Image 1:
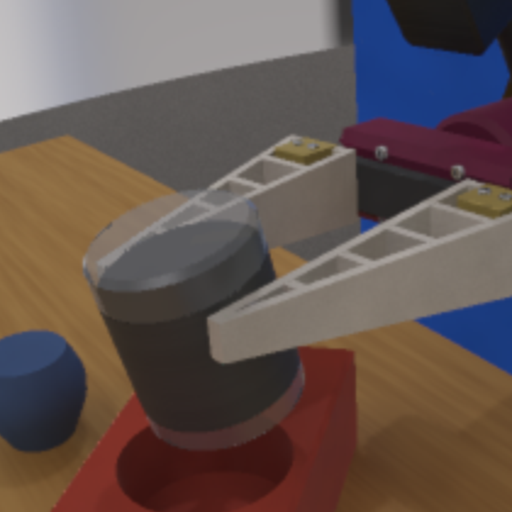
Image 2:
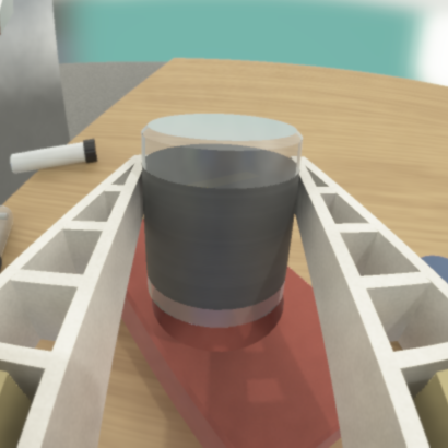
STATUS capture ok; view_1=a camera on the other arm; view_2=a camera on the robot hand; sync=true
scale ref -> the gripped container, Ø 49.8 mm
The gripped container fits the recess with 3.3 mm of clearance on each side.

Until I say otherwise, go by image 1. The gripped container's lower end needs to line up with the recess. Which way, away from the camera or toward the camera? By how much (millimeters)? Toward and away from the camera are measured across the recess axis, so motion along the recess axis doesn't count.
Toward, 5.0 mm
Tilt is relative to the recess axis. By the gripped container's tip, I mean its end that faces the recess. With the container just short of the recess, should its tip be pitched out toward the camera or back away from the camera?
Out toward the camera
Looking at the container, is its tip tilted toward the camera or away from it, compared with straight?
away
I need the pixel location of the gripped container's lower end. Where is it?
(226, 397)
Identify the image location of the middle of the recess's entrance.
(204, 457)
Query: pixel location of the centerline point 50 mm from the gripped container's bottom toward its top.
(177, 261)
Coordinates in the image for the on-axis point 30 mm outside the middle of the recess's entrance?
(191, 376)
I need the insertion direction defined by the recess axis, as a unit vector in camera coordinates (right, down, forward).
[0.06, 0.85, 0.52]
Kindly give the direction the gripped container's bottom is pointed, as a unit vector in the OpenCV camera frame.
[0.22, 0.76, 0.61]
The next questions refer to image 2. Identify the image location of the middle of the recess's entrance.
(218, 296)
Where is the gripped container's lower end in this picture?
(215, 286)
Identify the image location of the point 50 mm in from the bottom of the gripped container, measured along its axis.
(221, 154)
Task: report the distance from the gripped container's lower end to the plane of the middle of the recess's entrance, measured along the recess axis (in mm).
17.9 mm
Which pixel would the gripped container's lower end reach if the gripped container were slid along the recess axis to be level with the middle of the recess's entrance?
(215, 316)
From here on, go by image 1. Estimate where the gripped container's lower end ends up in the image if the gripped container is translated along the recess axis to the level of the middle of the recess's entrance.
(233, 444)
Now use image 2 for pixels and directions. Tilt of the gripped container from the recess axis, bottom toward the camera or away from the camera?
Toward
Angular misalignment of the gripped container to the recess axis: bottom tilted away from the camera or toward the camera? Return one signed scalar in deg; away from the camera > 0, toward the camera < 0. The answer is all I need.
-12
